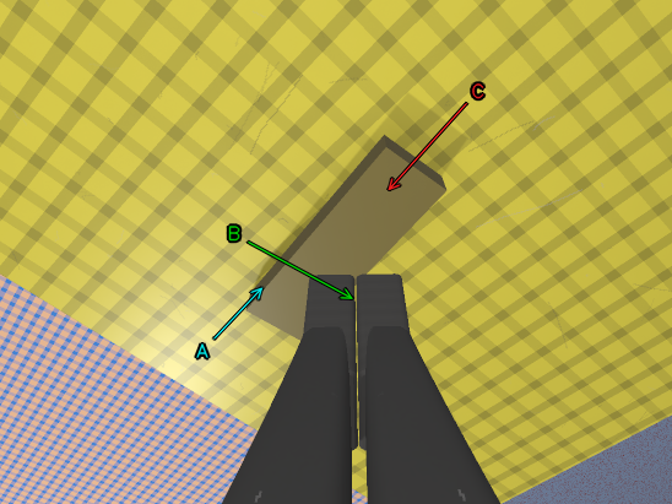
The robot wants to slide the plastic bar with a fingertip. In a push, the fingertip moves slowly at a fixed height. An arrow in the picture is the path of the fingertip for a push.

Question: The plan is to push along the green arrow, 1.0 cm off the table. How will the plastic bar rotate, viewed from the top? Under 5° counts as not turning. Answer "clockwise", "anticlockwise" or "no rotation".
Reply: anticlockwise
